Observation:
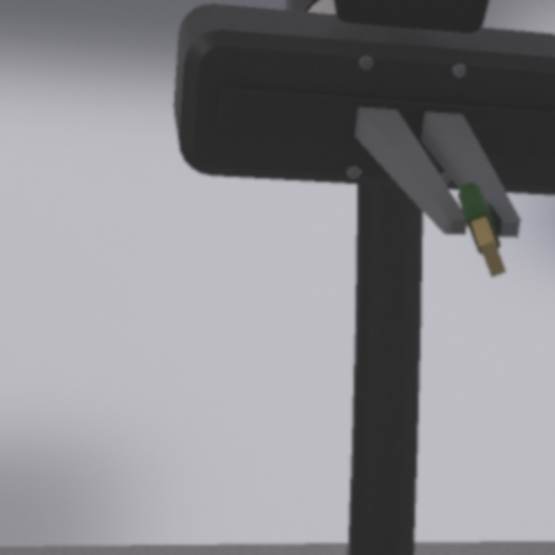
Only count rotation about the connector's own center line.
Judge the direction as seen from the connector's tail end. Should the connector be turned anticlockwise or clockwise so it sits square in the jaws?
Anticlockwise
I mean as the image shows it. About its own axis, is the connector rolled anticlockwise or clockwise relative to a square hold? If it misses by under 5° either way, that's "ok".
Anticlockwise
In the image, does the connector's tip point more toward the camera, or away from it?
Toward
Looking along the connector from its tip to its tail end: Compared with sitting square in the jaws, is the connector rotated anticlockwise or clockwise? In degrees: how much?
Anticlockwise, 28.2°
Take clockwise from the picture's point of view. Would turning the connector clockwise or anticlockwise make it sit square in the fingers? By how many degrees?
Clockwise, 28.2°
